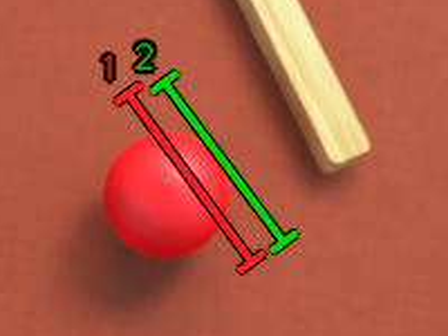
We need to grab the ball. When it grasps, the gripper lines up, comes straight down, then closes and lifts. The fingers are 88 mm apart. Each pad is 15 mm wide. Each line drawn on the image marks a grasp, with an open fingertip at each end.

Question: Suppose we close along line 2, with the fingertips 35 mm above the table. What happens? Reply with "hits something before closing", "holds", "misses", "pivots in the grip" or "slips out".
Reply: slips out
